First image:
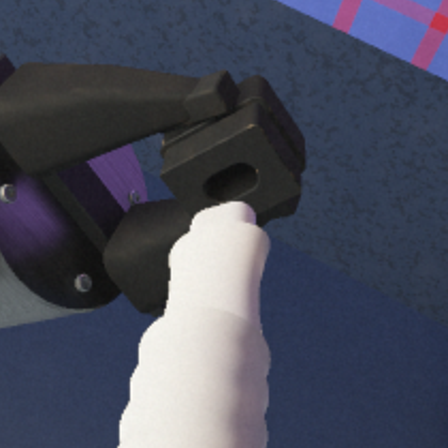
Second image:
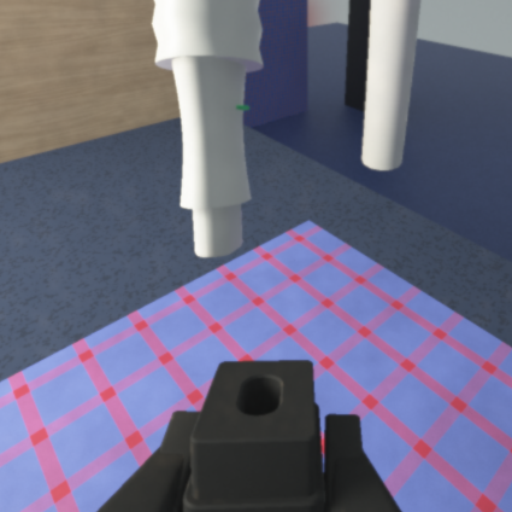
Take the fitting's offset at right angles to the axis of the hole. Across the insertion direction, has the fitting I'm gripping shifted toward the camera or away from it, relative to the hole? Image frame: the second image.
It has shifted away from the camera.

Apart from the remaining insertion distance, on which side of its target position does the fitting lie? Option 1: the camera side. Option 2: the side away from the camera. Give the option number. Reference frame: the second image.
2

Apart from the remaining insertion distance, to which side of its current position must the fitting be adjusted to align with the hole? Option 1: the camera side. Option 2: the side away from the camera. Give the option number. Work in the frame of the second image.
1

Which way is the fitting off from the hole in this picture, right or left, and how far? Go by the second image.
Left, 8 mm

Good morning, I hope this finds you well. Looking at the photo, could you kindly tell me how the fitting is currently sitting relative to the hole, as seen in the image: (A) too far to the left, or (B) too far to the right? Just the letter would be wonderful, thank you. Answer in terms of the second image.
A

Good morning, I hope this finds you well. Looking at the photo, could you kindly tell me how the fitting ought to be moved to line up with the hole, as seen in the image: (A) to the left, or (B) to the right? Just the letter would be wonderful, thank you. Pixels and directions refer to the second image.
B
